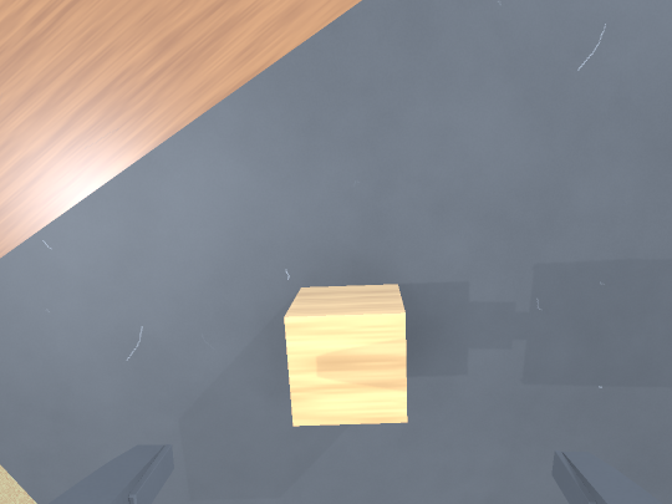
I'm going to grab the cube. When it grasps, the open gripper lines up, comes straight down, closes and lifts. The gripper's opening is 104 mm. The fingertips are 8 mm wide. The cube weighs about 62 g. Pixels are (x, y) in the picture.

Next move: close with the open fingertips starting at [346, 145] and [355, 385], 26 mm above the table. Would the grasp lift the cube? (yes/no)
no
